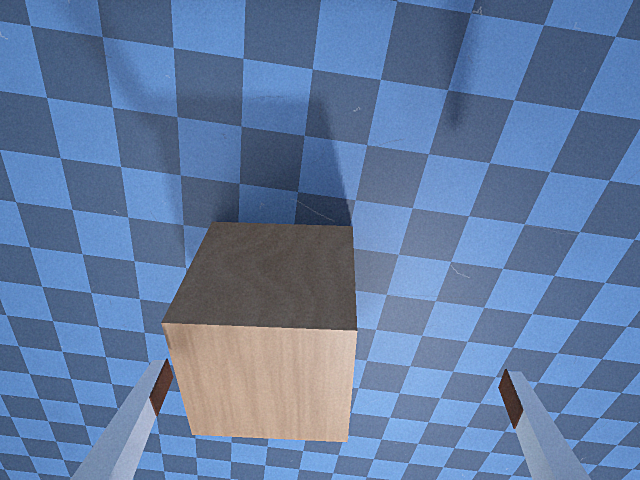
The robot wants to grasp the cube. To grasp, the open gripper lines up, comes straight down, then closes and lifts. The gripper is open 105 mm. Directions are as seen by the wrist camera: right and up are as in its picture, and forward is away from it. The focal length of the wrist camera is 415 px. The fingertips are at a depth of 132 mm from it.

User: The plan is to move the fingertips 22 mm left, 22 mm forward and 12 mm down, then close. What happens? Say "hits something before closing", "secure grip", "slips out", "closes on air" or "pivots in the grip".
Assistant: secure grip

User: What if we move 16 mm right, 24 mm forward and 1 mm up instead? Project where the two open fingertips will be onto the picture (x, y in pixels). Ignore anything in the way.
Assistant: (236, 345) and (517, 353)

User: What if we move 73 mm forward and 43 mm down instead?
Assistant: (223, 409) and (435, 416)

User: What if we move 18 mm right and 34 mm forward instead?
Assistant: (244, 341) and (507, 349)

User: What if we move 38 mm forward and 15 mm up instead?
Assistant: (203, 304) and (460, 310)

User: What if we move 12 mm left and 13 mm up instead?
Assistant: (134, 328) and (464, 337)

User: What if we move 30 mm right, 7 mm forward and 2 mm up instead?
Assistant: (266, 355) and (582, 365)

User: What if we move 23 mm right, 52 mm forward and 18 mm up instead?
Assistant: (264, 291) and (503, 296)

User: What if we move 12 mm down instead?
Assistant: (170, 406) and (501, 417)
